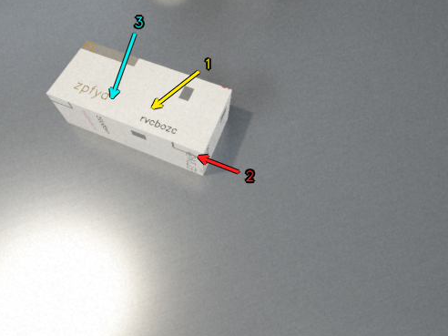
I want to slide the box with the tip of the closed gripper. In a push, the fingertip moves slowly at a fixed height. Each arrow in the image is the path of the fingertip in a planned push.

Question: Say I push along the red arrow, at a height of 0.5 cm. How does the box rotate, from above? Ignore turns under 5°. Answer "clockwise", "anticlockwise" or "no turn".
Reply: no turn
